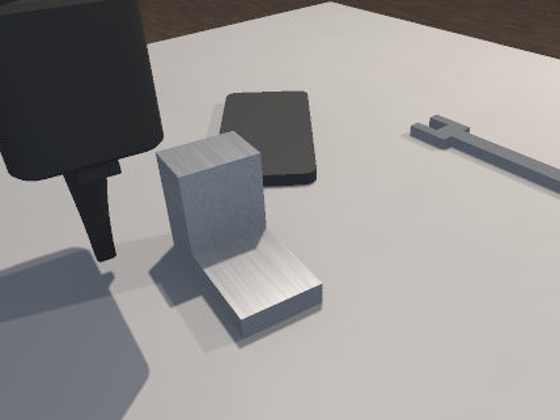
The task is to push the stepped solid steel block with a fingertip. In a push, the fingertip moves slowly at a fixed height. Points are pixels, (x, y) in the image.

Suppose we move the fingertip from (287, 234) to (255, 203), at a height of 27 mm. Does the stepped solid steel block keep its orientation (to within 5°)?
No
